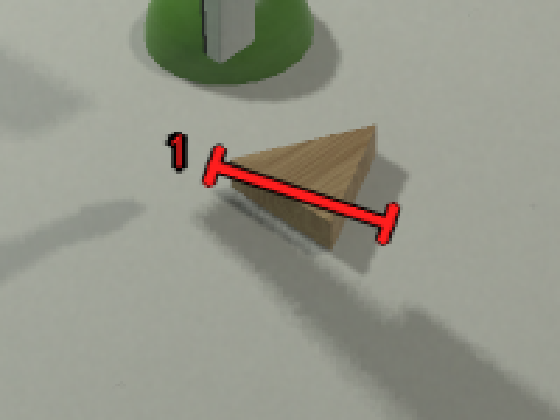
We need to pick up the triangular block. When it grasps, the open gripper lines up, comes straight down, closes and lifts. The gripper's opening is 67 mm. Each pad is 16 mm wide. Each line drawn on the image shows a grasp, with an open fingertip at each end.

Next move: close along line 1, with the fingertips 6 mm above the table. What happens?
It's held firmly, and lifts cleanly.
